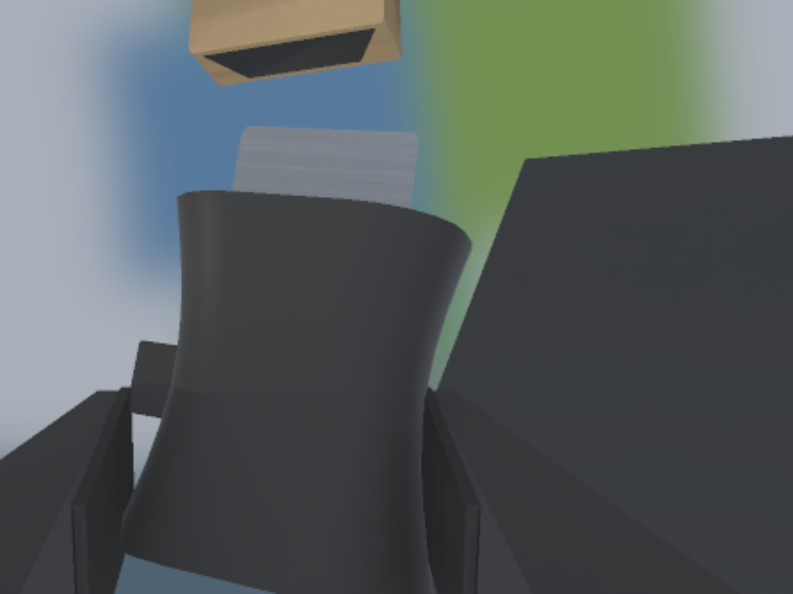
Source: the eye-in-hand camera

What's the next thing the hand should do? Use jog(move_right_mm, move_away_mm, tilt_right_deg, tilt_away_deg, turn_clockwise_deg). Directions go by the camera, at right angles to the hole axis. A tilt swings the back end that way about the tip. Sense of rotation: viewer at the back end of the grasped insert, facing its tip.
jog(-5.2, 0.7, 8, -8, 0)
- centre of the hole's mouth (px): (295, 56)
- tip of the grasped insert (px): (336, 138)
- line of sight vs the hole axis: 60 deg
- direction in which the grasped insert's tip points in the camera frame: [0.16, -0.96, 0.24]
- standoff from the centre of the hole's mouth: 11.6 mm
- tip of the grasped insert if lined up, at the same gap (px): (293, 140)
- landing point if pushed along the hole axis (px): (336, 53)
